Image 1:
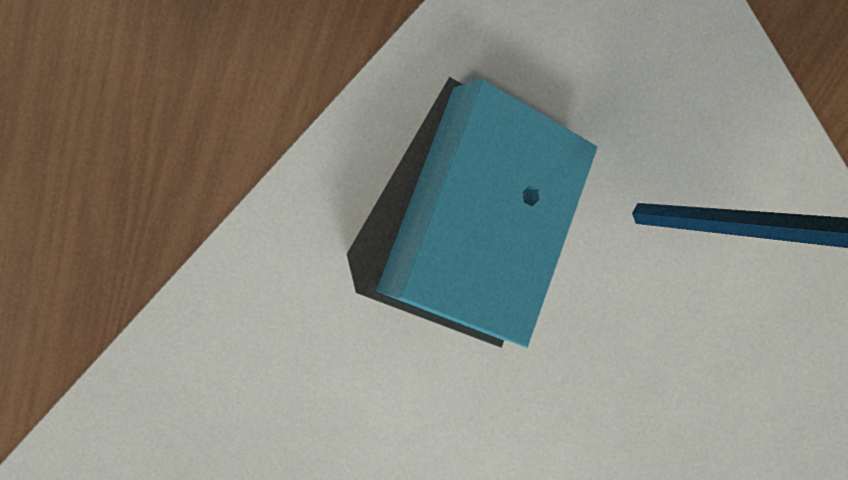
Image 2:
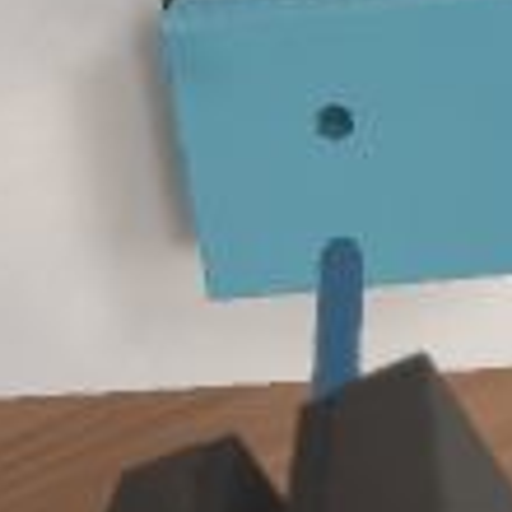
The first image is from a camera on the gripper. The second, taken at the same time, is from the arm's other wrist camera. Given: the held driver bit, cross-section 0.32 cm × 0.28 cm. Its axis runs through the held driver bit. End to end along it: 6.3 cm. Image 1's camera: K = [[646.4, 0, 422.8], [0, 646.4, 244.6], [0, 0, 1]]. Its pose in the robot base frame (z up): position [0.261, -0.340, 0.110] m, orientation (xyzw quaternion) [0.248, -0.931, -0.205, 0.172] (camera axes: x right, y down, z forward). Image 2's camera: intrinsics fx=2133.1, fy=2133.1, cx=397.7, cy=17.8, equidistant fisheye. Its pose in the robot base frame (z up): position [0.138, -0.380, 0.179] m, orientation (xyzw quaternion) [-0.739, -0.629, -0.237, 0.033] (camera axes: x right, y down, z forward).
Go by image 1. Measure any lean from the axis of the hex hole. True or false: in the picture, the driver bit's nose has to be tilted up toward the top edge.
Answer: False
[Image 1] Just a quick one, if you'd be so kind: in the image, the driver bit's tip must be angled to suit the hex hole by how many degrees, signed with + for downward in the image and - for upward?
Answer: +3°
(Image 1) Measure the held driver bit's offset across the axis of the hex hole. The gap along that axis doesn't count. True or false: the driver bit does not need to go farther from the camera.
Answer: False
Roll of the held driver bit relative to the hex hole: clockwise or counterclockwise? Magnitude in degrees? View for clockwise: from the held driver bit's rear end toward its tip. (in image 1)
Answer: 21° counterclockwise
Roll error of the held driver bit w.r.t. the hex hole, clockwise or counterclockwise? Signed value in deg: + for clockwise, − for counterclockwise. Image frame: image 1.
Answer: -21
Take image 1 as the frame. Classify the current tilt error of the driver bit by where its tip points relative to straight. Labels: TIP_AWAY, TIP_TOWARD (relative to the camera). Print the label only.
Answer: TIP_AWAY
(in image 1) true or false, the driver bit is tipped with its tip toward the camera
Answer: false
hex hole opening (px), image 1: x=531, y=195
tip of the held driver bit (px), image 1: x=640, y=213
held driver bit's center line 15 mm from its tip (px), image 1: x=734, y=222
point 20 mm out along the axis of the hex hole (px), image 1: x=611, y=193
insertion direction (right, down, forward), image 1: [-0.42, -0.05, 0.90]
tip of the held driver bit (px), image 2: x=341, y=253
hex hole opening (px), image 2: x=334, y=122
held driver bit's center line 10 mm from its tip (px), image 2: x=339, y=315
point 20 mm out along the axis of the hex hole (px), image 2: x=311, y=219
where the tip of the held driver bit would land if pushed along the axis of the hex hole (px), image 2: x=368, y=118
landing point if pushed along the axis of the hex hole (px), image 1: x=525, y=212
